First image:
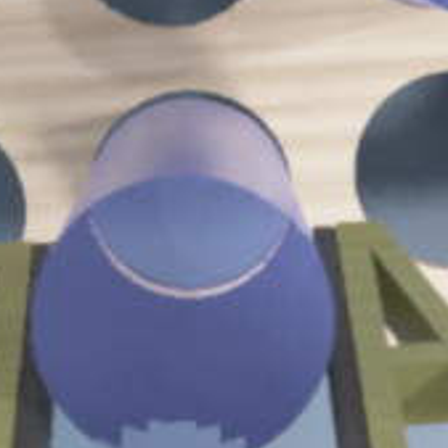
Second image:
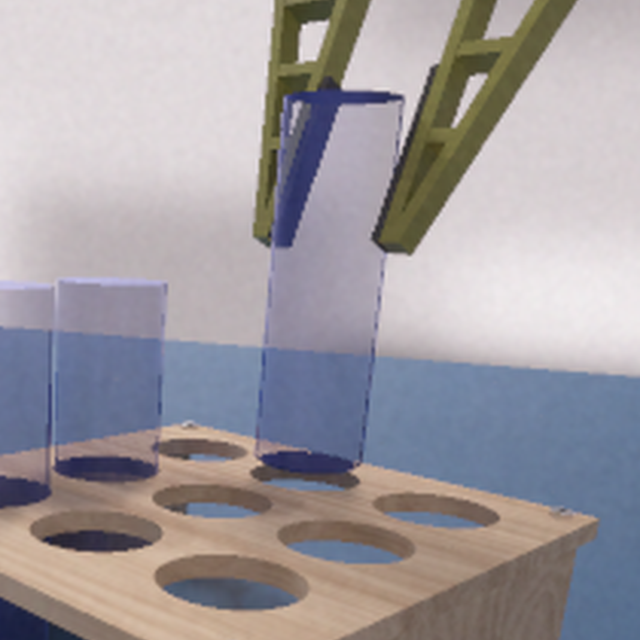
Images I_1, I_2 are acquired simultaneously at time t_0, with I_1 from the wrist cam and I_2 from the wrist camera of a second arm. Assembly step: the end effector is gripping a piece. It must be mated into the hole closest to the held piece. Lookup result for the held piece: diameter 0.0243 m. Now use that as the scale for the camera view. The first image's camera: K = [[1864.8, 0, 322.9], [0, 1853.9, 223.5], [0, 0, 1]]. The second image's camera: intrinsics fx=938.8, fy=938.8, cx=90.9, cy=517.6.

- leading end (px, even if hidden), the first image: (190, 197)
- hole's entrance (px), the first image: (190, 191)
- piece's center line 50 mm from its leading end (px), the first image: (186, 266)
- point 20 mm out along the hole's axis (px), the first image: (189, 214)
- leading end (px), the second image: (307, 462)
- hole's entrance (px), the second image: (304, 476)
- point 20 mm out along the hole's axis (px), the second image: (313, 390)
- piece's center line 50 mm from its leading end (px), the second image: (329, 236)
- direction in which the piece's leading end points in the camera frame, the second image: [-0.03, 0.95, 0.30]
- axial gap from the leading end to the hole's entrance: 3.4 mm
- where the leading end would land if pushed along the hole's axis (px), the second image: (305, 476)
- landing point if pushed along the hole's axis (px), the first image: (190, 193)
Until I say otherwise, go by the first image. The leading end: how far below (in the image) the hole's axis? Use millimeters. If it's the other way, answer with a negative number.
+0.3
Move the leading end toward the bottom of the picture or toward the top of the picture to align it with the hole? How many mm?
up, 0.3 mm
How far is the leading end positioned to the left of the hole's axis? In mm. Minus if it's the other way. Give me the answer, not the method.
+0.1
